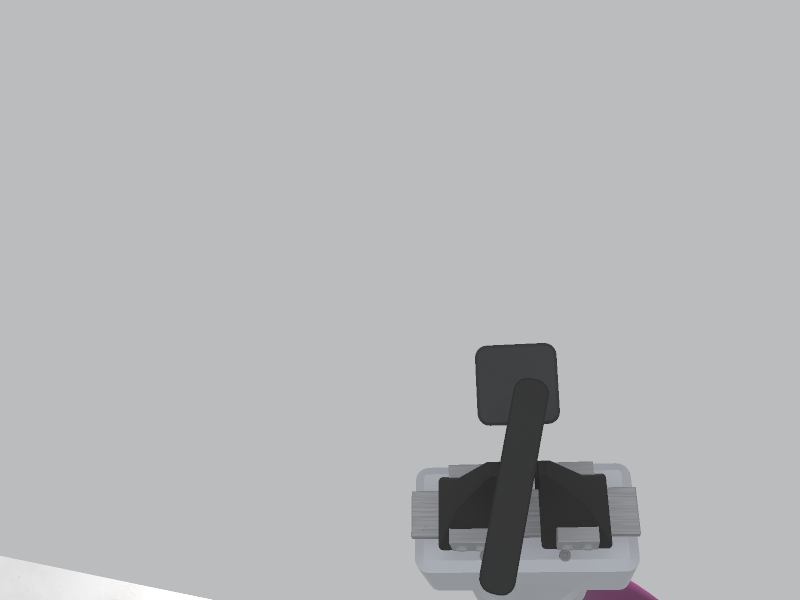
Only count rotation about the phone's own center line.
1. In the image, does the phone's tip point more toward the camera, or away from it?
toward

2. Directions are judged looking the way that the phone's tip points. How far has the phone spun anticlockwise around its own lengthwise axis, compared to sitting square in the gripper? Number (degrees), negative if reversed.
13
